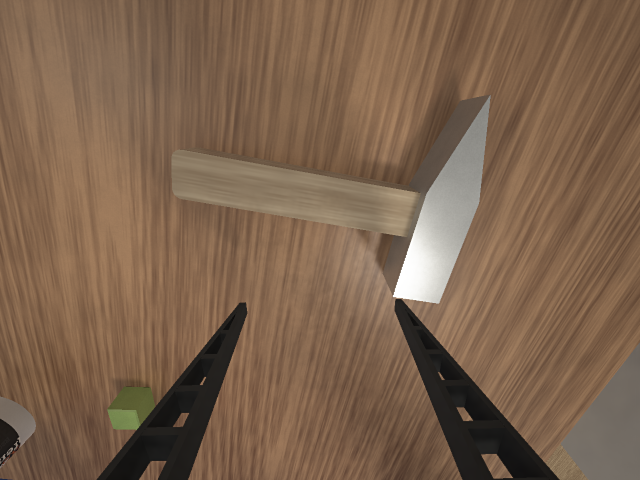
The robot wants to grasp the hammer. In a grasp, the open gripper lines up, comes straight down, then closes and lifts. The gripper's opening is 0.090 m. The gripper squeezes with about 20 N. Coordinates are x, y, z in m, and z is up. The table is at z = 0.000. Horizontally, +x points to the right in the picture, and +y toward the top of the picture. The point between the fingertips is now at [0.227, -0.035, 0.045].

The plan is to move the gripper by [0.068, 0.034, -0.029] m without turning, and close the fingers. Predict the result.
It's held firmly, and lifts cleanly.

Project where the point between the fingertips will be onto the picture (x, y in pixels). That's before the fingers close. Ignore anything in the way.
[422, 236]

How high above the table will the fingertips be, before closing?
0.016 m

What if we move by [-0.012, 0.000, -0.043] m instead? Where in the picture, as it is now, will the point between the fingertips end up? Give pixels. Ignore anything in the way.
[303, 272]
